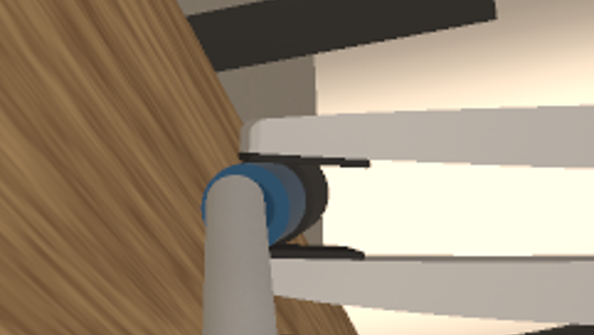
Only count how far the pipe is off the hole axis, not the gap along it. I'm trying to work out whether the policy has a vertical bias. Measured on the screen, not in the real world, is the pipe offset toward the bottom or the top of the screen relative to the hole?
Top

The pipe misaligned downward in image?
No

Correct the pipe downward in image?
Yes

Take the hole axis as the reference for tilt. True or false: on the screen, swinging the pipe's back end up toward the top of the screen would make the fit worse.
False

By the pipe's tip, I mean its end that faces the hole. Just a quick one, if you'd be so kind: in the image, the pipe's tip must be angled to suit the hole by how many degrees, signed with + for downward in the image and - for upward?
+22°

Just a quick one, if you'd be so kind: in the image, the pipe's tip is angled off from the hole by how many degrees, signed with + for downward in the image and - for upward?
-22°

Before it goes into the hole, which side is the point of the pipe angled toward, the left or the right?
It's angled toward the left.

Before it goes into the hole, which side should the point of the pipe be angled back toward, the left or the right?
It should be angled back toward the right.
